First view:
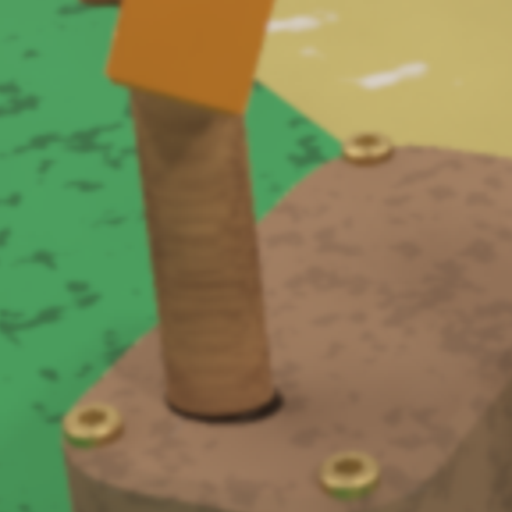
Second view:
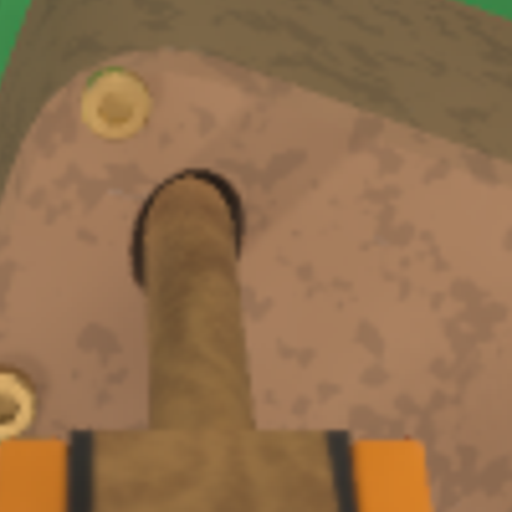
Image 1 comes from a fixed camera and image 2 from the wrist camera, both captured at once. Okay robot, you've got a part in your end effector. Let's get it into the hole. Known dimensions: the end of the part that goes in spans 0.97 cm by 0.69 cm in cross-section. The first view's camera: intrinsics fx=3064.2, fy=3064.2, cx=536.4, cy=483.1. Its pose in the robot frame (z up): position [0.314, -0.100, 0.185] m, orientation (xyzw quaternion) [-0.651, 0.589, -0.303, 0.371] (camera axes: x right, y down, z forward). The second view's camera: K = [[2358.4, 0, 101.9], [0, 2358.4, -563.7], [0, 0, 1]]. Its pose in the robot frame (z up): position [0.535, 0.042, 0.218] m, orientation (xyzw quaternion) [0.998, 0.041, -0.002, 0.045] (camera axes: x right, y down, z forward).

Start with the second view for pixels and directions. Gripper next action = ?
Roll the part 21 degrees clockwise, as seen from its back end. Then slide it straight in.
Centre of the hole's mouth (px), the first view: [223, 399]
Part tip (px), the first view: [220, 397]
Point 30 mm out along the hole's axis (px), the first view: [190, 100]
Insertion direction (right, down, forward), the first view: [0.04, 0.84, 0.54]
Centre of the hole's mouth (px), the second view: [187, 239]
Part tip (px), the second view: [188, 236]
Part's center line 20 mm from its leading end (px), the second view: [197, 360]
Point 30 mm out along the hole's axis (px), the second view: [200, 437]
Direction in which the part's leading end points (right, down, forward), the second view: [0.01, -0.09, 1.00]
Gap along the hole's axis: 0 mm
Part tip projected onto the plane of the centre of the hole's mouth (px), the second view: [188, 235]
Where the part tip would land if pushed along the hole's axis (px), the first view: [220, 398]

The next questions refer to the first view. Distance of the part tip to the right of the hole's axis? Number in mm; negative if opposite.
0

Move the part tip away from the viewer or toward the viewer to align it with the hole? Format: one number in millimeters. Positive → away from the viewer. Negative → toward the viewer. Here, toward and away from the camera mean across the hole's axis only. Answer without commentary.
0
